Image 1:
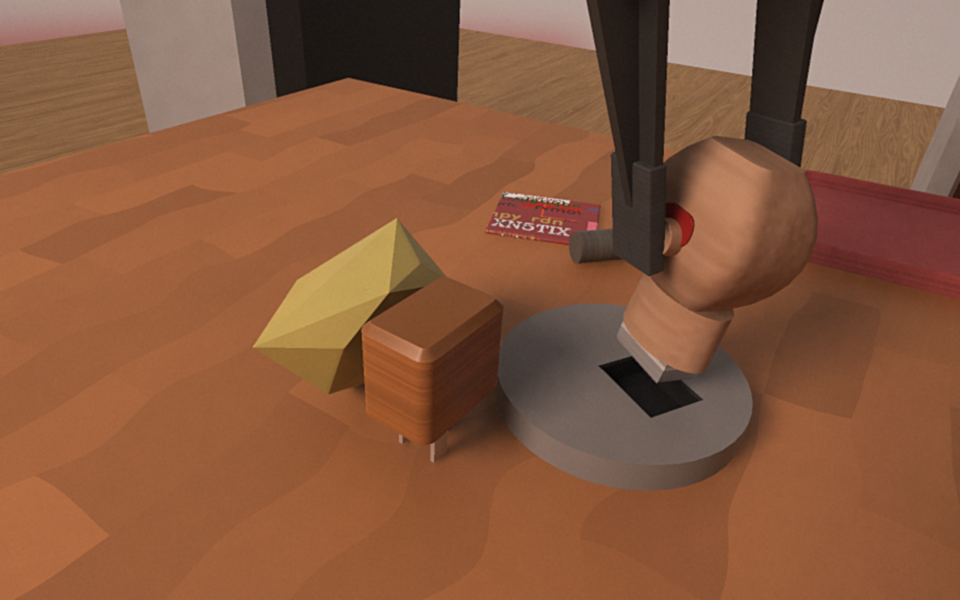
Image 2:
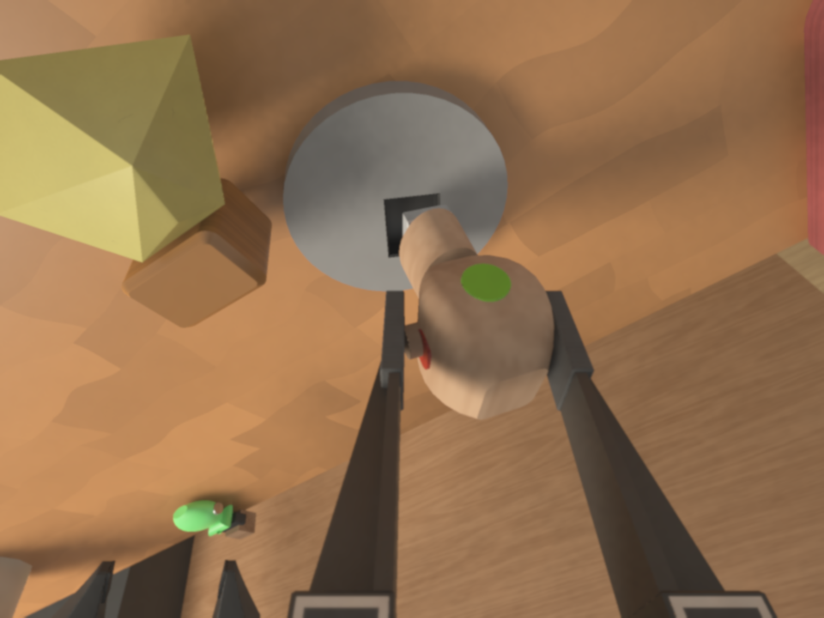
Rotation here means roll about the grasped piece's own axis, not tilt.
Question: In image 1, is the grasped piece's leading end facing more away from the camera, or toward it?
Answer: away

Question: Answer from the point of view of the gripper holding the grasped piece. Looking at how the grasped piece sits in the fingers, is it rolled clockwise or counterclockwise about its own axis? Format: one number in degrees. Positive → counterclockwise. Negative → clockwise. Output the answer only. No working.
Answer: -2
